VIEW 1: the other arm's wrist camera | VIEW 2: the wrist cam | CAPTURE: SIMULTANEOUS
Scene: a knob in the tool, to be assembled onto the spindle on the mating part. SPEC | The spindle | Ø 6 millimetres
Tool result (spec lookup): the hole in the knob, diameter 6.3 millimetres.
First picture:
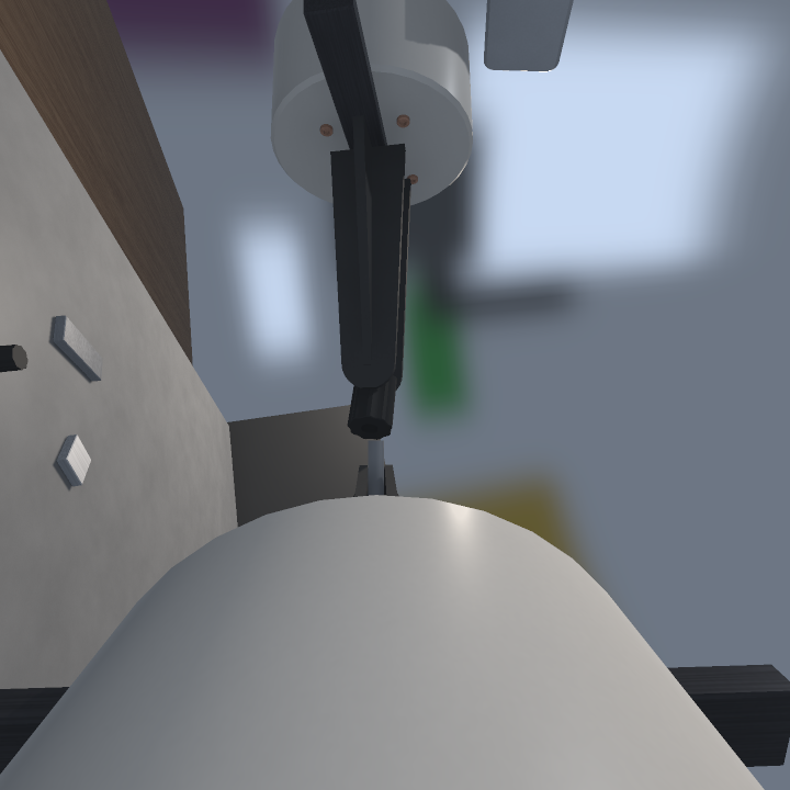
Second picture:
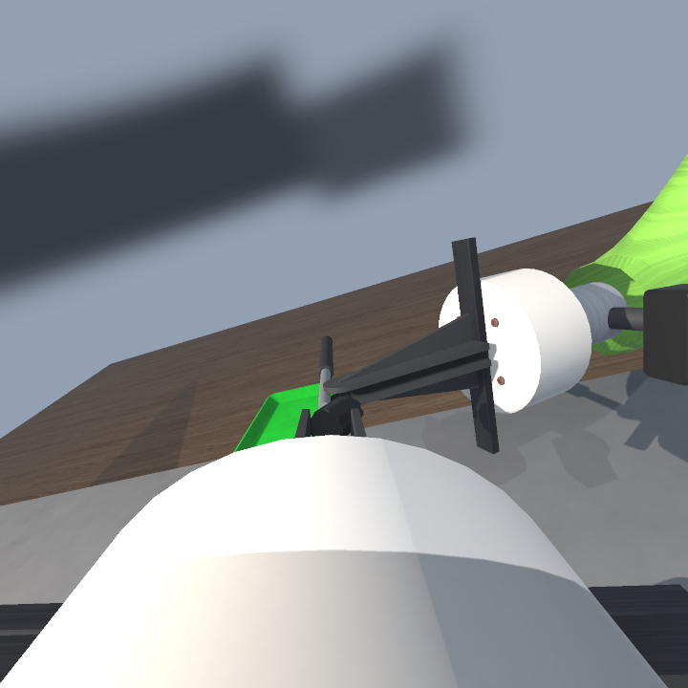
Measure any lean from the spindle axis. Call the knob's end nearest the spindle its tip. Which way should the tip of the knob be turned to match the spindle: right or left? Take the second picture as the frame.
Left

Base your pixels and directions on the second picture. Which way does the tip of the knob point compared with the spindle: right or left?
Right

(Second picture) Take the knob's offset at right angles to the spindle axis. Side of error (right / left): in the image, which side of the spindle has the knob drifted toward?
Right

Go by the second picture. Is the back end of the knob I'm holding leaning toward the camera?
Yes.

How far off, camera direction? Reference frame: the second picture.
1 mm too far from the camera.
